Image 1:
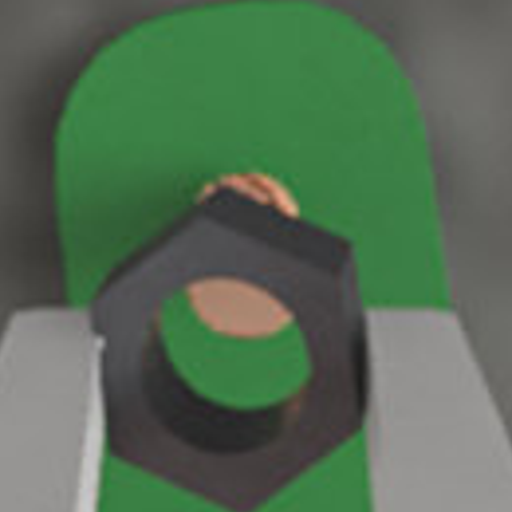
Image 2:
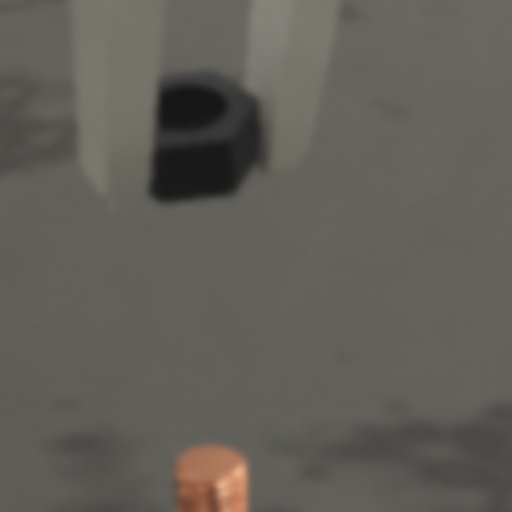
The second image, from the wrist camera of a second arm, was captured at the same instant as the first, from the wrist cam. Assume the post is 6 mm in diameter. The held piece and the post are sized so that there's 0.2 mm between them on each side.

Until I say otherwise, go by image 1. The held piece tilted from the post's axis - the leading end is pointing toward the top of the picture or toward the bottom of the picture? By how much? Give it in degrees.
Up, 10.0 degrees
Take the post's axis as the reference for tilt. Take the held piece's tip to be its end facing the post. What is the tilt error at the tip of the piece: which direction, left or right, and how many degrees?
Right, 8.3°
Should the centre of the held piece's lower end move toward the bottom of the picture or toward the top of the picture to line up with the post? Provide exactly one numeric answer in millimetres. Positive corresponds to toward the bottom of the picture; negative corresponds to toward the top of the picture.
1.2
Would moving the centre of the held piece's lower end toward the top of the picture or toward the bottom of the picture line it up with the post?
Down
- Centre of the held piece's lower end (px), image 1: [242, 323]
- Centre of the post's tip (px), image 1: [245, 275]
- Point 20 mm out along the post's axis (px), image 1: [247, 334]
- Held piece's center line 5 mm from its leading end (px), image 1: [223, 366]
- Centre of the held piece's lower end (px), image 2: [190, 166]
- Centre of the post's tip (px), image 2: [209, 462]
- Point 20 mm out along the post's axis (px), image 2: [202, 240]
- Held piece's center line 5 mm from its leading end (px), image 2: [185, 108]
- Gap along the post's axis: 25.7 mm
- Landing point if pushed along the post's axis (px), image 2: [200, 457]
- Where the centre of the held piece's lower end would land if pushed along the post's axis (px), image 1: [241, 249]
